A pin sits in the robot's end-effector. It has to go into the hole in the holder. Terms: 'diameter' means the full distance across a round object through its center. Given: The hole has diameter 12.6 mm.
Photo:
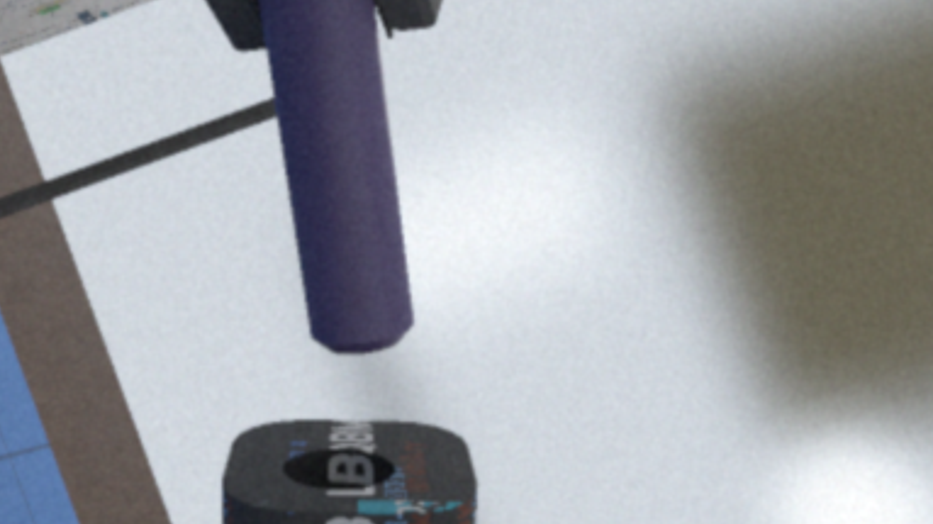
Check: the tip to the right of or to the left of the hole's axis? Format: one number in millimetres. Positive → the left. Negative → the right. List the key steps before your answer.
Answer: Tip at (364, 343), hole at (339, 468)
Gap along the axis ≈ 12.3 mm
Pushed straight in, it lands at (362, 445)
Its miss has a component of 23.0 px to the right
Scale that way ≈ 8.82 px/mm
Offset = 23.0 / 8.82 = 2.6 mm
=> -2.6

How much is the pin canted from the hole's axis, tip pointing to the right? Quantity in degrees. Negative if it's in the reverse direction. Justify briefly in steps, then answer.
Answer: Tip at (364, 343)
30 mm back along its center line: (326, 72)
If it were straight, that would be at (369, 69)
The difference has a component of 43.0 px to the left
At about 9.48 px/mm, that's 43.0 / 9.48 = 4.5 mm
Its tail end leans asin(4.5 / 30) = 9° that way, so its tip points to the right
=> +9

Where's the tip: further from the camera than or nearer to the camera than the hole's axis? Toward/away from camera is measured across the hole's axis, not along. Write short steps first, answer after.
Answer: Tip at (364, 343), hole at (339, 468)
Gap along the axis ≈ 12.3 mm
Pushed straight in, it lands at (362, 445)
Its miss has a component of 23.4 px further from the camera
Scale that way ≈ 3.12 px/mm
Offset = 23.4 / 3.12 = 7.5 mm
=> further
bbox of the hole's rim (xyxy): [282, 448, 395, 489]
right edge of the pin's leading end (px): (400, 338)
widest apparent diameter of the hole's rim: 113 px
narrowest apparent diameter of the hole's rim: 41 px
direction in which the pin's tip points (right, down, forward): [0.13, 0.94, 0.32]
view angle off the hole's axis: 69°
